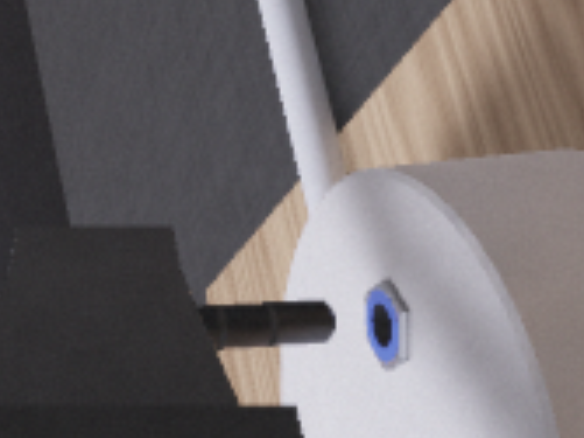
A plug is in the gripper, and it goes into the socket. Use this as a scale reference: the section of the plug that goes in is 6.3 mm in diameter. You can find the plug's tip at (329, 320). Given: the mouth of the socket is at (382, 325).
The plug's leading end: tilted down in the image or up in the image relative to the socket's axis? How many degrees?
down, 4°
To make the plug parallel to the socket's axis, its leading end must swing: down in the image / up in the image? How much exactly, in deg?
up, 4°
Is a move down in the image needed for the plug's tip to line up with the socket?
yes
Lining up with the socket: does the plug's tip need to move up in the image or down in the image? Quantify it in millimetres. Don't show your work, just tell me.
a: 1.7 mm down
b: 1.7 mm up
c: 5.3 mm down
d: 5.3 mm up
a
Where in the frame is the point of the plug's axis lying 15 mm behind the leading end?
(230, 326)
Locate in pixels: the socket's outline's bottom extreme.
(385, 348)
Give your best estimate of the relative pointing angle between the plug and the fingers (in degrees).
79°
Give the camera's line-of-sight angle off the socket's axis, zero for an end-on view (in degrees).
65°
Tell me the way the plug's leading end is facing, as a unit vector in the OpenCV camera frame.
[0.98, -0.04, 0.19]
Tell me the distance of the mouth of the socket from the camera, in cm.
19.2 cm
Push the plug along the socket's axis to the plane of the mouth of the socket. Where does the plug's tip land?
(384, 313)
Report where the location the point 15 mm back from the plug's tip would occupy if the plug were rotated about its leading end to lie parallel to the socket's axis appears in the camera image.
(232, 333)
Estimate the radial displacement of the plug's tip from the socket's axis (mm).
2.2 mm
